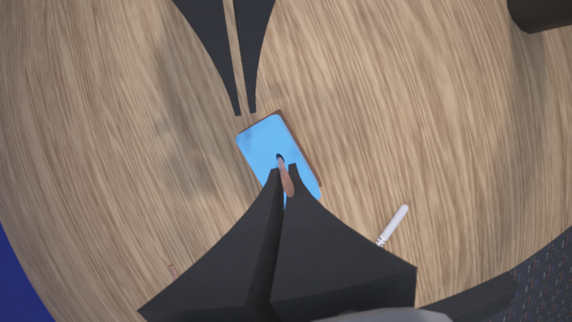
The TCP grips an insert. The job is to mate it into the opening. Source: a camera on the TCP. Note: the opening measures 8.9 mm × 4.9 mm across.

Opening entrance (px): (280, 159)
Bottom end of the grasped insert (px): (280, 162)
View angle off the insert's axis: 6°
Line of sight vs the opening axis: 11°
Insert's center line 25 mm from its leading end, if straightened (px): (278, 171)
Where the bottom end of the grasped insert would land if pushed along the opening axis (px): (281, 160)
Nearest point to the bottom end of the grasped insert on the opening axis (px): (279, 160)
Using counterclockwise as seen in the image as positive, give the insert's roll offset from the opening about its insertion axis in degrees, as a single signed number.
-14
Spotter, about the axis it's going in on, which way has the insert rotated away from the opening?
Clockwise
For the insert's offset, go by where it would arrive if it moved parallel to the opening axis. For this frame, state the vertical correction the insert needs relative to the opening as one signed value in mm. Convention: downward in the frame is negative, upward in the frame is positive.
+1.4 mm
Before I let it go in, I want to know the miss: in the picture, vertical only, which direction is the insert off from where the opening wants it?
Down
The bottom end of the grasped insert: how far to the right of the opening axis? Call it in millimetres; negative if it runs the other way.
0.8
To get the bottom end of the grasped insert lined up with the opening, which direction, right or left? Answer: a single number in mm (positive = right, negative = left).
-0.8
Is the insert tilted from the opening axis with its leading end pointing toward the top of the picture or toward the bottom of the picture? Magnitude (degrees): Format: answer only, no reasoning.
5° down
